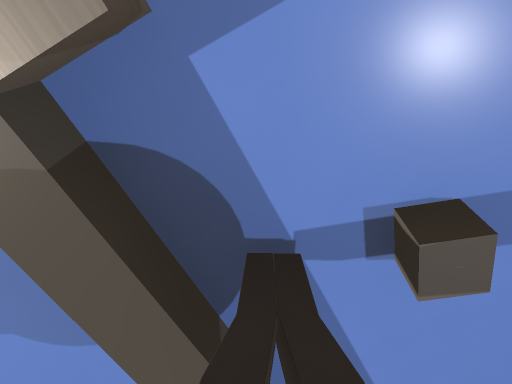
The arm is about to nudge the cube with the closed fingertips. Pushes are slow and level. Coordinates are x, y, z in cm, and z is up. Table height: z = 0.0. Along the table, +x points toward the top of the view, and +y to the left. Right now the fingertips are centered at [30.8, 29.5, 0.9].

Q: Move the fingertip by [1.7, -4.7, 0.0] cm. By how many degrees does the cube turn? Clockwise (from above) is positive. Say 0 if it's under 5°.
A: 24

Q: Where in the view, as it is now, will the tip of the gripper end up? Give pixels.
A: [422, 225]

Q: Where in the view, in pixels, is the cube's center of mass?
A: [439, 248]

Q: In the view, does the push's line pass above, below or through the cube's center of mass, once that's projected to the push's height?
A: Above it
